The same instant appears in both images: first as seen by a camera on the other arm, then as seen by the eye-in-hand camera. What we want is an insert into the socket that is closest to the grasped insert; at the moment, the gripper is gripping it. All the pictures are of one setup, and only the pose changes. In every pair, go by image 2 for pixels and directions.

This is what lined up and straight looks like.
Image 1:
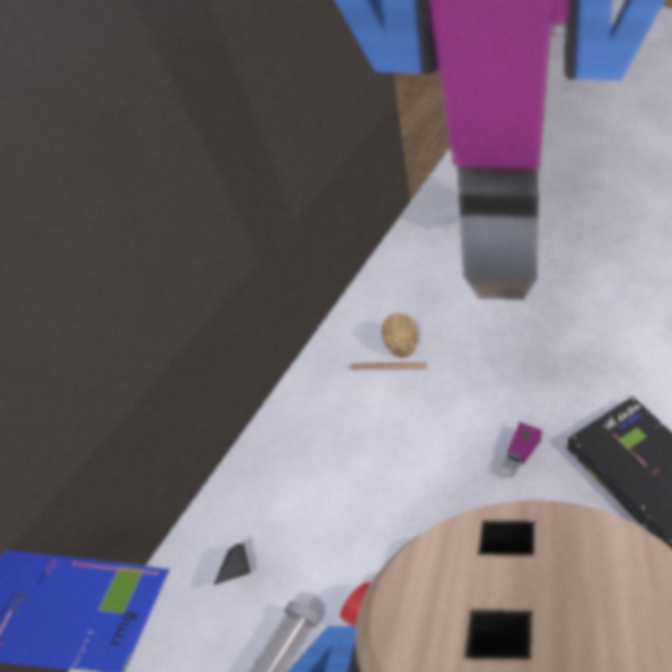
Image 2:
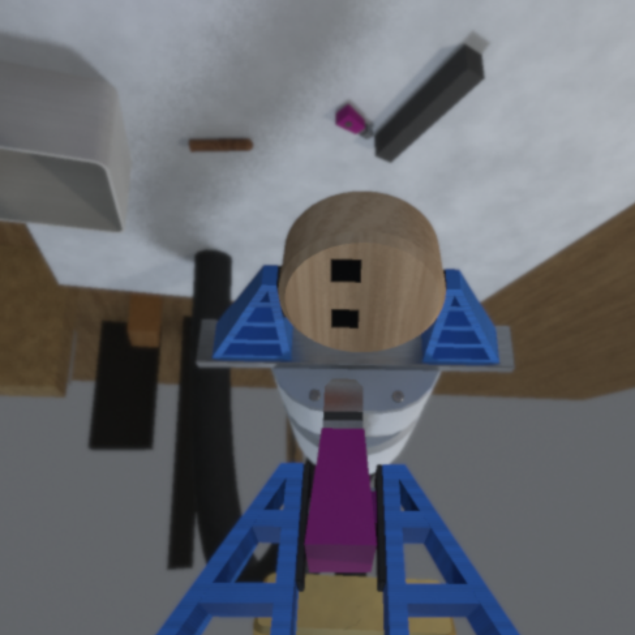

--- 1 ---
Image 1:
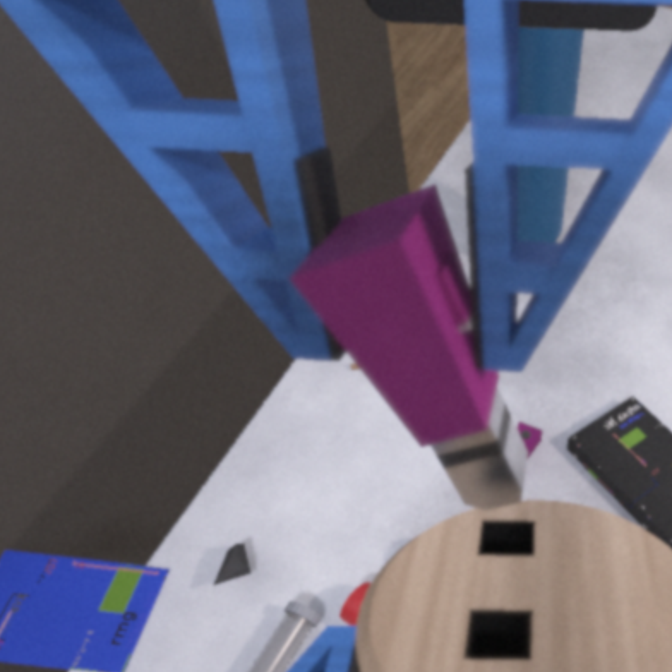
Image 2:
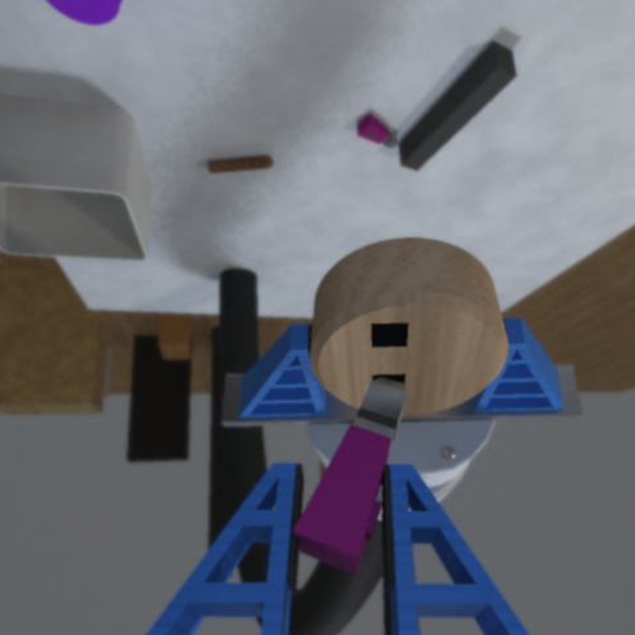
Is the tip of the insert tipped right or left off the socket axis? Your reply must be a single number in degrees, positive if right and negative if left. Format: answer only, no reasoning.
21
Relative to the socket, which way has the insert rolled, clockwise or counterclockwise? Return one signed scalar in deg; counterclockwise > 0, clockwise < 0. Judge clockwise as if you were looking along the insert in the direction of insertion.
-4
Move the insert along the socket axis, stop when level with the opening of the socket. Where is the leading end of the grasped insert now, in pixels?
(389, 346)
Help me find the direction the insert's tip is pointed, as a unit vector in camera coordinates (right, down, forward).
[0.35, -0.78, 0.51]

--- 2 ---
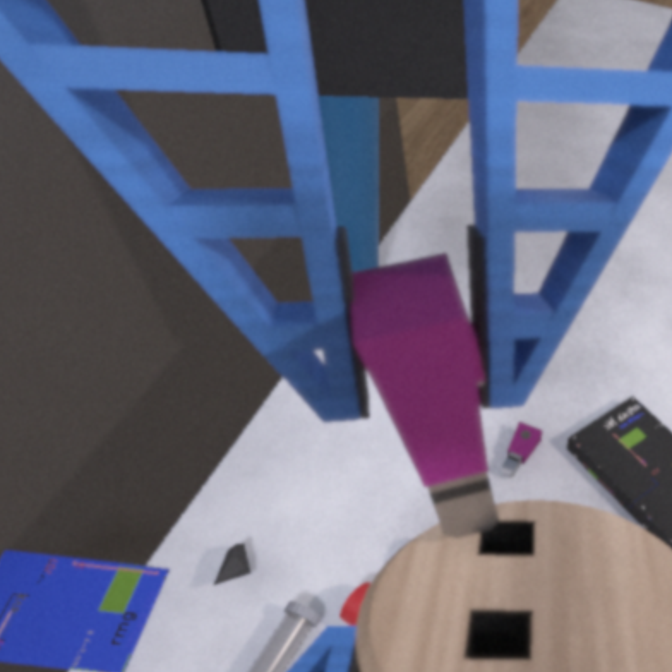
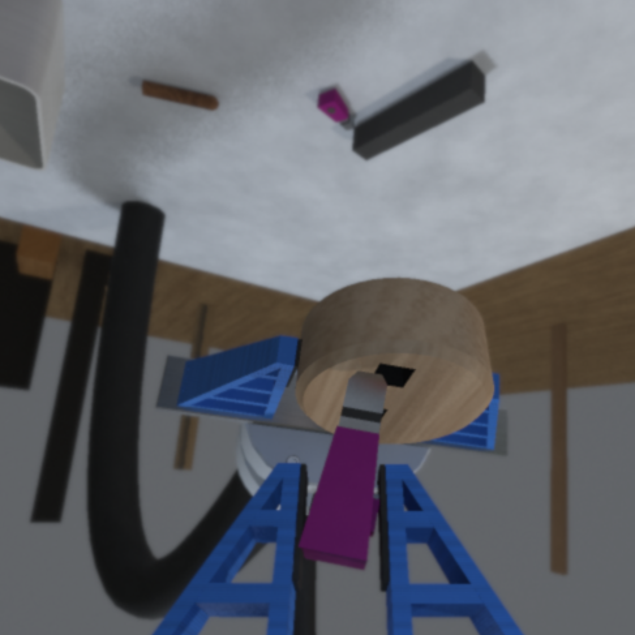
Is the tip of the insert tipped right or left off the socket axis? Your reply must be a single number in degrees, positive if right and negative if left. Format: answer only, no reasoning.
10
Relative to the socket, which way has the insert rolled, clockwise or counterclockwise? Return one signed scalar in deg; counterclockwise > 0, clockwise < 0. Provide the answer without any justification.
14
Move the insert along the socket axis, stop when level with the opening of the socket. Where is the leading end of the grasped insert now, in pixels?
(369, 369)
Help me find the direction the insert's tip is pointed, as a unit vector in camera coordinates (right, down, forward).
[0.18, -0.86, 0.47]

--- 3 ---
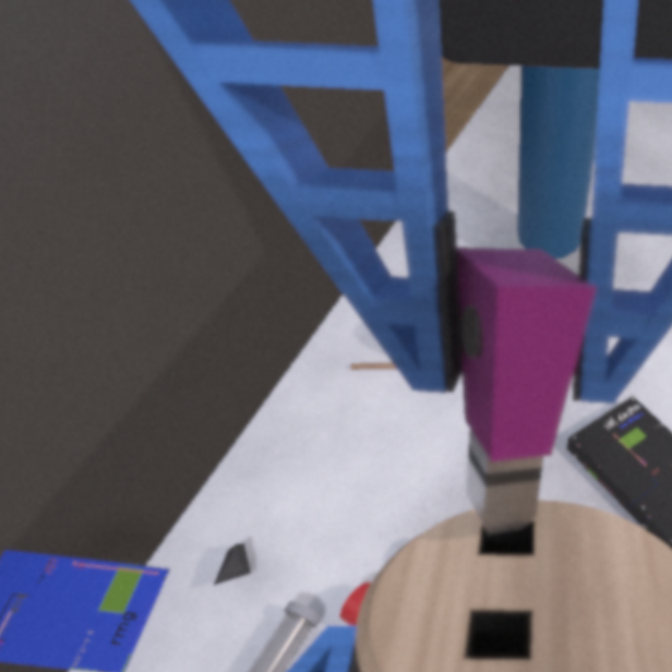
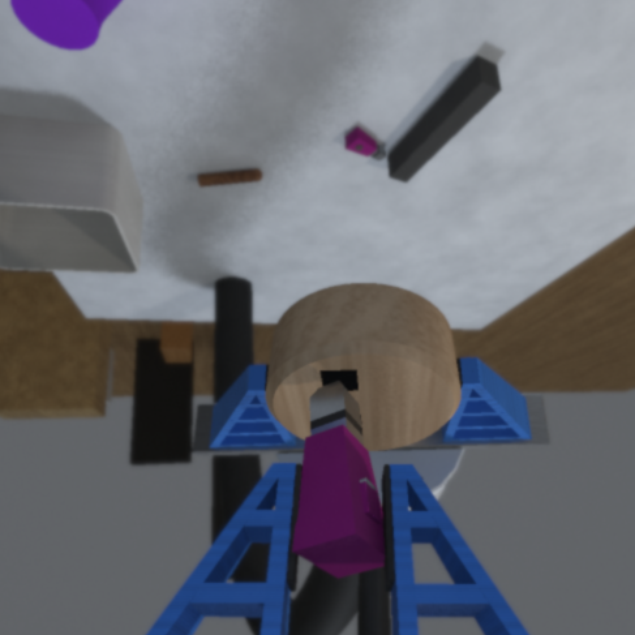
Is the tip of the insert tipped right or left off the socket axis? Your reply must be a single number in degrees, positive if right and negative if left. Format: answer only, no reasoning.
-5
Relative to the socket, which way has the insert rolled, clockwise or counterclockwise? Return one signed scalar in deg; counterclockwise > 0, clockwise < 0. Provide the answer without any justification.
23
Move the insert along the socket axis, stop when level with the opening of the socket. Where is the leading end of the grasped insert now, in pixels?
(334, 380)
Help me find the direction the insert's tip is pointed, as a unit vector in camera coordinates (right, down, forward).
[-0.09, -0.74, 0.66]

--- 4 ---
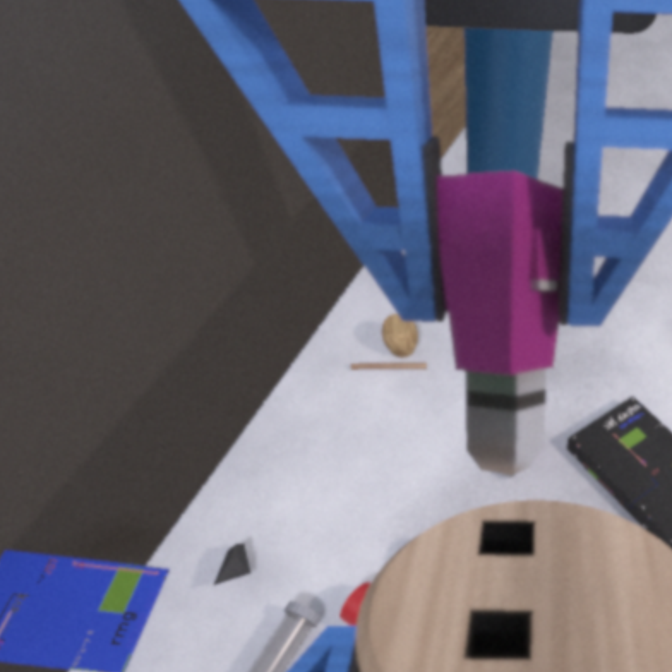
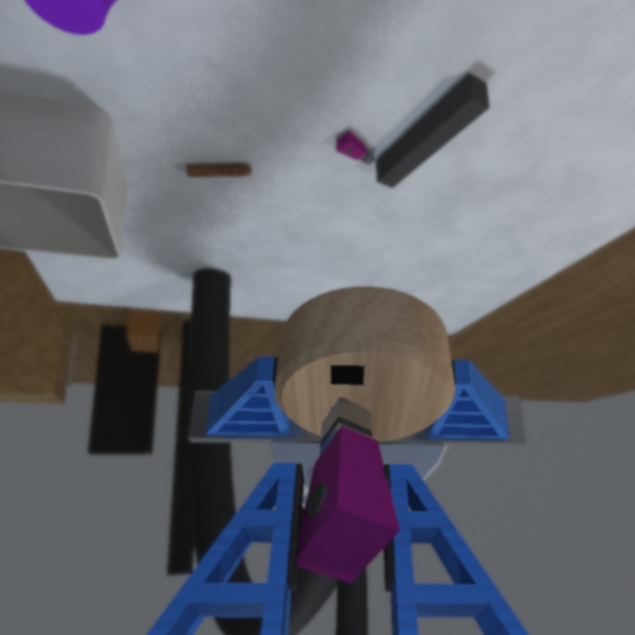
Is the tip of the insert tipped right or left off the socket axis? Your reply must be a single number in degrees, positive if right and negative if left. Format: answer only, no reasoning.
0
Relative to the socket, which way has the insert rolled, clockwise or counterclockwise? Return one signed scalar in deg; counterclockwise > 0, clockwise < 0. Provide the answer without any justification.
-28
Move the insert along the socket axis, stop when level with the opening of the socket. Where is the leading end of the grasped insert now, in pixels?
(346, 370)
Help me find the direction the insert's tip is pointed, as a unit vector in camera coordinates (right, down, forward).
[-0.02, -0.54, 0.84]

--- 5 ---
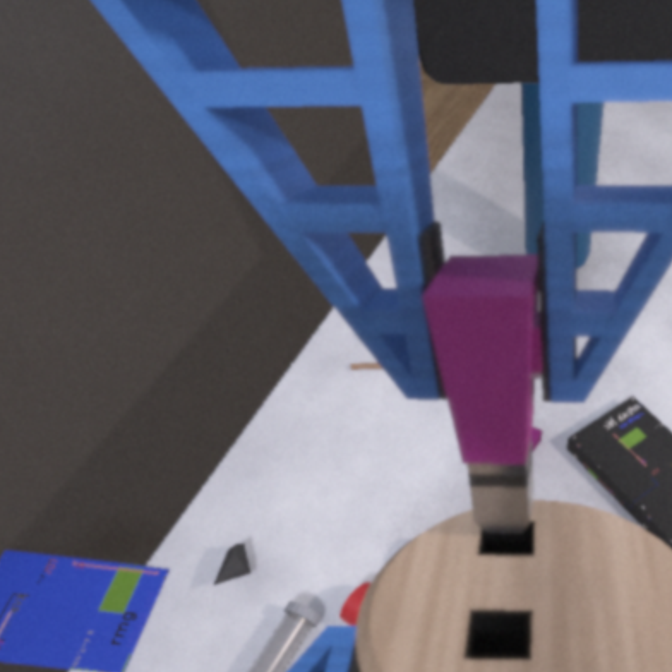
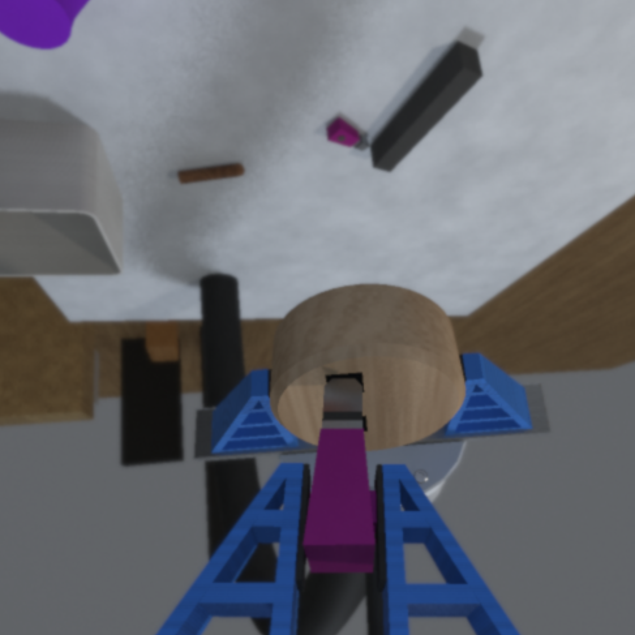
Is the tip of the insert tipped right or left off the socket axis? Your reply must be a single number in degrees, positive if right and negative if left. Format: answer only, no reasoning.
3
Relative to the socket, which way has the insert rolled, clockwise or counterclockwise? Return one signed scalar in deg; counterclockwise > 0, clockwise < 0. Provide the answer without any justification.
-3
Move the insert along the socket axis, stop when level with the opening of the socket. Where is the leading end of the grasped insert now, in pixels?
(343, 379)
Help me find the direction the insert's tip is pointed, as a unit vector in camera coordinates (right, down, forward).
[0.00, -0.79, 0.61]
